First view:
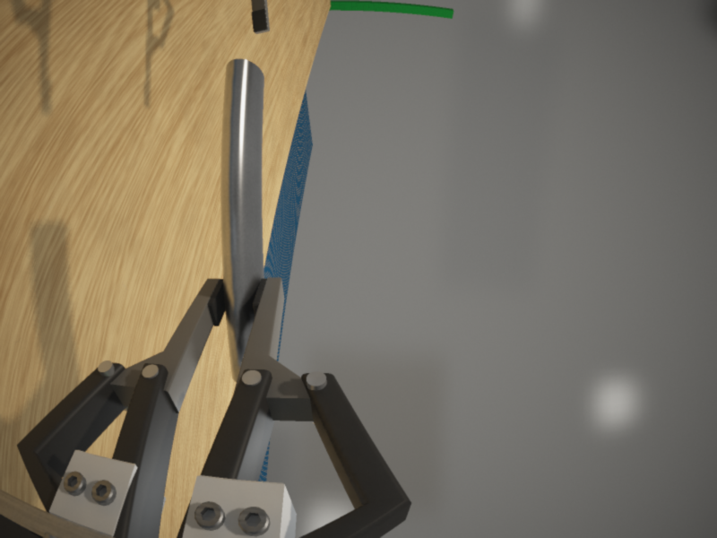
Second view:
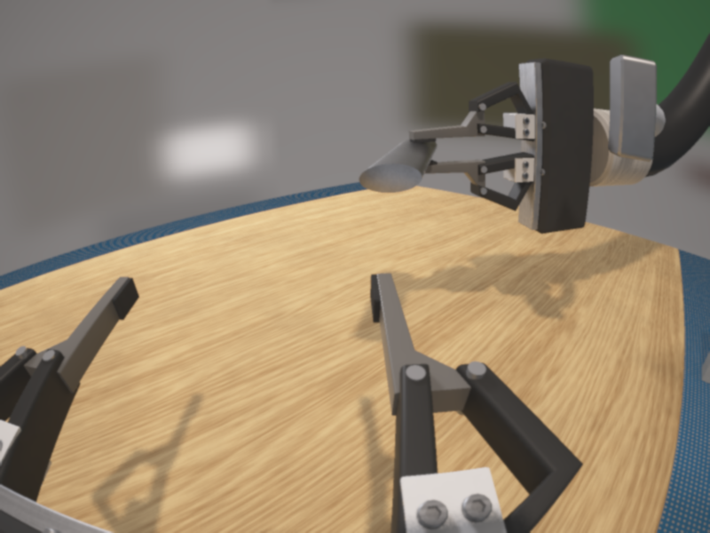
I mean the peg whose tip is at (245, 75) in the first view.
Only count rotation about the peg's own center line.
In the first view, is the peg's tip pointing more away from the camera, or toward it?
away

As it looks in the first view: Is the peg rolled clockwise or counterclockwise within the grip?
clockwise

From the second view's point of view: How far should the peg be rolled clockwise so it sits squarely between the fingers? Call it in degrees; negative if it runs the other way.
2

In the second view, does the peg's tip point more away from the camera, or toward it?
toward
